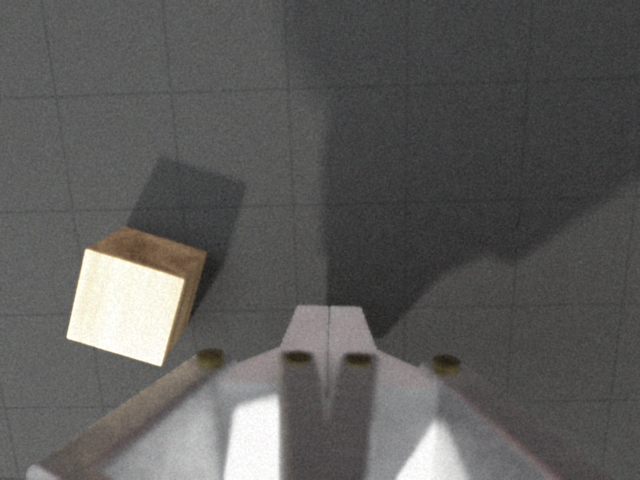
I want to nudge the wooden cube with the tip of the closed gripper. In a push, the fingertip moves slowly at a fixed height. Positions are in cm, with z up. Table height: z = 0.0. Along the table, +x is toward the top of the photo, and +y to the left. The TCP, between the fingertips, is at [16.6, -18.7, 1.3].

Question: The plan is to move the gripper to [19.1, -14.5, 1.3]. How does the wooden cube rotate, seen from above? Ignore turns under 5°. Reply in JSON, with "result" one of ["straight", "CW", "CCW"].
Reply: {"result": "CCW"}

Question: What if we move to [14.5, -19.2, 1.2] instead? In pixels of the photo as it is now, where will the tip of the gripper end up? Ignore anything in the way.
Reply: [347, 430]
